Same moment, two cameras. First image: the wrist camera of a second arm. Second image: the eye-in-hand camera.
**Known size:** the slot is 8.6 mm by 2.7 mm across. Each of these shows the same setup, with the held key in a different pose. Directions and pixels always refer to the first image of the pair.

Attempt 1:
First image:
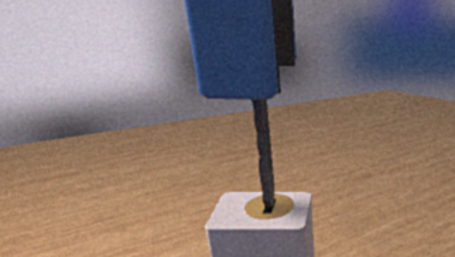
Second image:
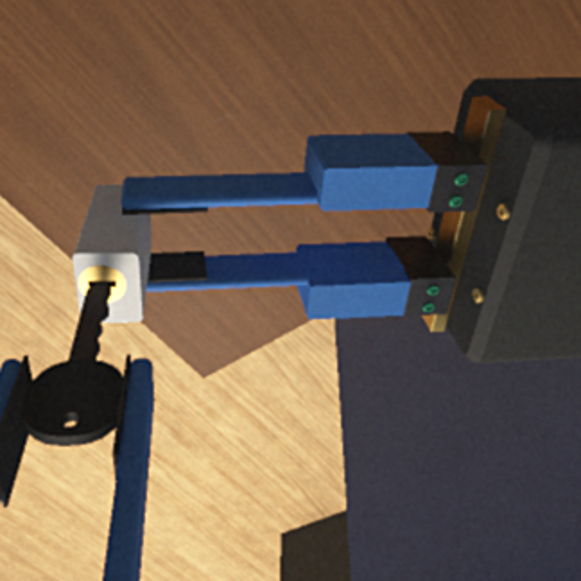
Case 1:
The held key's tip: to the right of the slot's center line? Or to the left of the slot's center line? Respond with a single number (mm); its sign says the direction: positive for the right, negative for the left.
0.0
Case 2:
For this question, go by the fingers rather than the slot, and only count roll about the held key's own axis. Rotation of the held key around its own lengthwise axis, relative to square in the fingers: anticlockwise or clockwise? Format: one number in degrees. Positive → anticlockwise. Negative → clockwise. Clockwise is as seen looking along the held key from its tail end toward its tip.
0.0
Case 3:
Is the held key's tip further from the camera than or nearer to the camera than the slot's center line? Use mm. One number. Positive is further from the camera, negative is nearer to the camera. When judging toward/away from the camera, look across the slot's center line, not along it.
0.0
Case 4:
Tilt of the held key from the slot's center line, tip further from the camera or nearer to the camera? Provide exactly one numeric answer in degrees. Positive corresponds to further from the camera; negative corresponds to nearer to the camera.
0.0

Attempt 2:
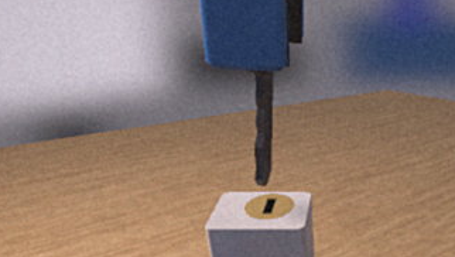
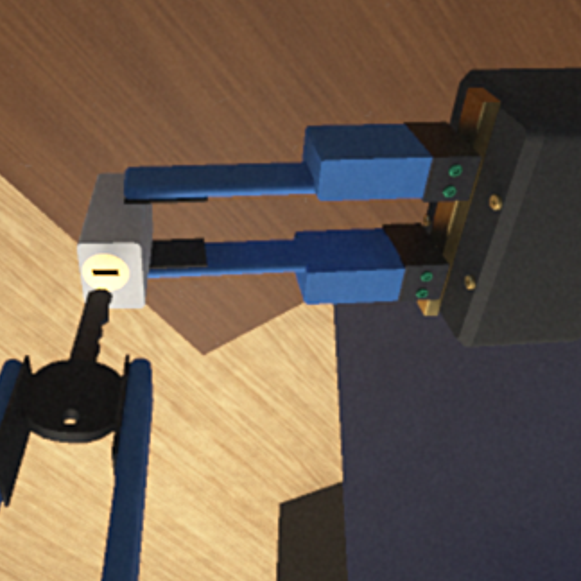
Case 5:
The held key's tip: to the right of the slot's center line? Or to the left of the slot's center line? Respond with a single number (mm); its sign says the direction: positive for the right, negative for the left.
-1.2
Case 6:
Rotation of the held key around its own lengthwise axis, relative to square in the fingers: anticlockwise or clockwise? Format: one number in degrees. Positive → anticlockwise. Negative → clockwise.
-9.1
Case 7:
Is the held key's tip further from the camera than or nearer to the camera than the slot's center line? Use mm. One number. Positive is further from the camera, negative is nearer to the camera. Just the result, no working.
+0.4

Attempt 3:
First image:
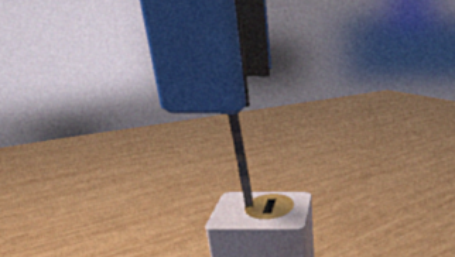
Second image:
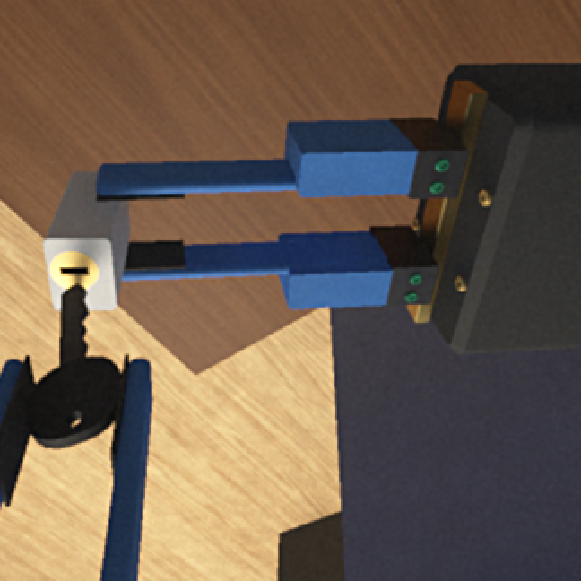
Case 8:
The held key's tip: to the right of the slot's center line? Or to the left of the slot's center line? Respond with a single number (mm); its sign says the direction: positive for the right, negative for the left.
-5.5
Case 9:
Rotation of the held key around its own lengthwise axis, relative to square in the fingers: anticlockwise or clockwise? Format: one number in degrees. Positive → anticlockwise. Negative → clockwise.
+14.5
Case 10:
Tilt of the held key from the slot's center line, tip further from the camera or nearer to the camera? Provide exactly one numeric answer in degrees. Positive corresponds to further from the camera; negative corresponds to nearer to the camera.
+9.9

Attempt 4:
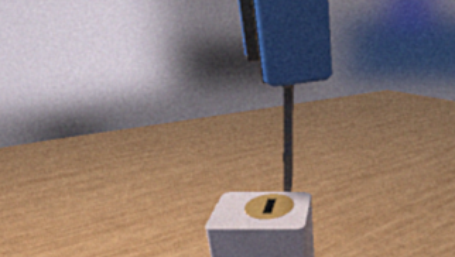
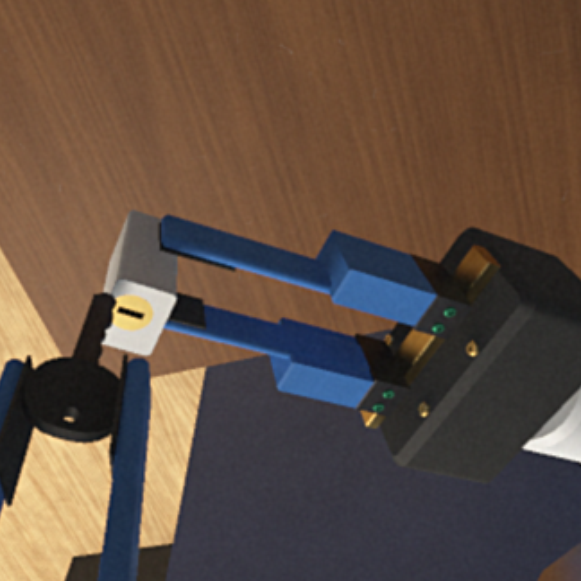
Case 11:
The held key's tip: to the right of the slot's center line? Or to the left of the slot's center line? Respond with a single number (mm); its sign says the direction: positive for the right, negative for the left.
+5.7
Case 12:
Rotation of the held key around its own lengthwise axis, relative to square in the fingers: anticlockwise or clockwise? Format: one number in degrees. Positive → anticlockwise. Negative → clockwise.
-18.8
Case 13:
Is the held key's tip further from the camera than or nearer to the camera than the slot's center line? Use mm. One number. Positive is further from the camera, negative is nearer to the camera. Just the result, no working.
+7.7
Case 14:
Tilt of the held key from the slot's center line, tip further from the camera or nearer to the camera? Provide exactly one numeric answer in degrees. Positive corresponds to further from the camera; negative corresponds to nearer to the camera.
-3.0

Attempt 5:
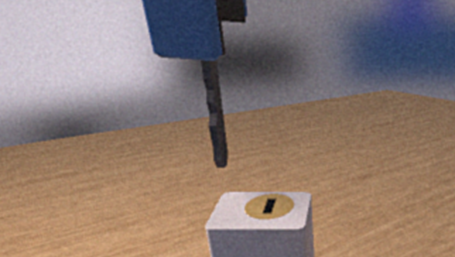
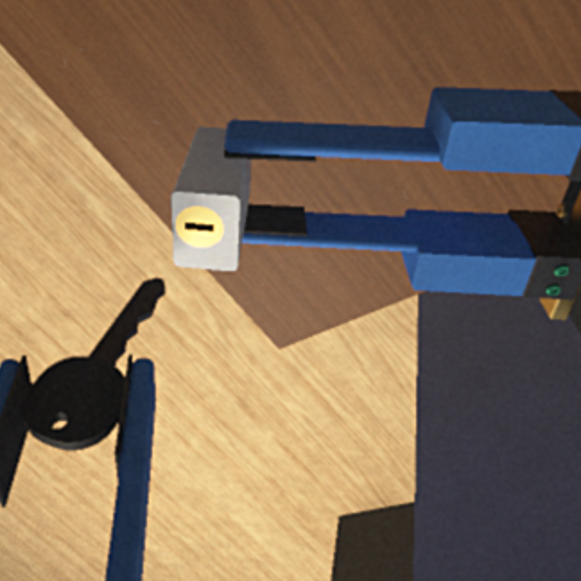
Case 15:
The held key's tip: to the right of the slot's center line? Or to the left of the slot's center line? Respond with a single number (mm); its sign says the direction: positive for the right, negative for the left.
-12.0
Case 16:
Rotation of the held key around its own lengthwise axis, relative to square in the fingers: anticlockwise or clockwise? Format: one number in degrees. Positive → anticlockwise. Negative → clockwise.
+1.5
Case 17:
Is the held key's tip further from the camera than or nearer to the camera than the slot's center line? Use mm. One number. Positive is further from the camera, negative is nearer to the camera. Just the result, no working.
+14.5
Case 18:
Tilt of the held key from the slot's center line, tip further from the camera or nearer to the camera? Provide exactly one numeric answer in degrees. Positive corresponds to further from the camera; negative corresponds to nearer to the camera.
-15.0

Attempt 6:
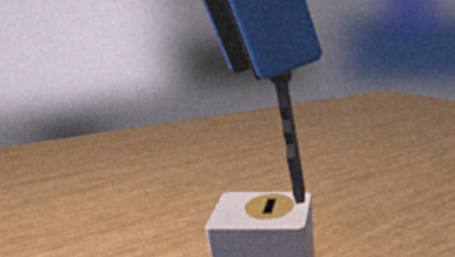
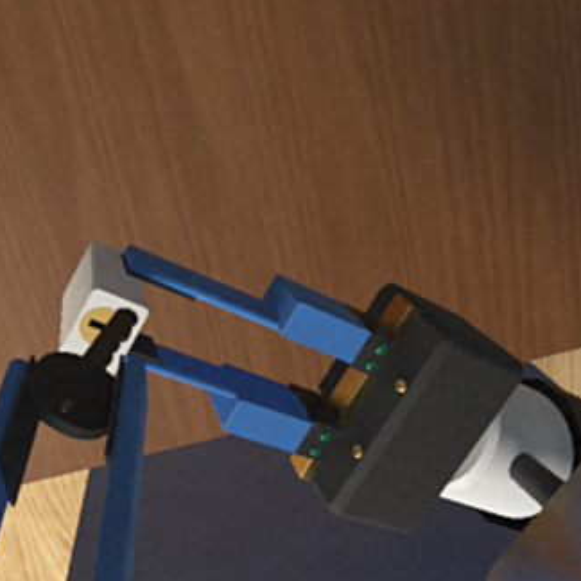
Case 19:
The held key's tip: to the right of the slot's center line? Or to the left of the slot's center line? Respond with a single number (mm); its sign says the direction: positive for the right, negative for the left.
+8.6
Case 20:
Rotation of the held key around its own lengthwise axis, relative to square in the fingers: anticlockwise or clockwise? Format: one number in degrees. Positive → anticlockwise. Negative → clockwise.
-29.4
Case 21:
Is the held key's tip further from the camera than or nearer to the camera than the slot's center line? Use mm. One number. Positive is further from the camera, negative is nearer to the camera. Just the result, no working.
-6.8
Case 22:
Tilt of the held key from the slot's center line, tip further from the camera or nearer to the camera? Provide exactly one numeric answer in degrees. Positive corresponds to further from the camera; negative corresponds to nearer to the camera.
-20.7
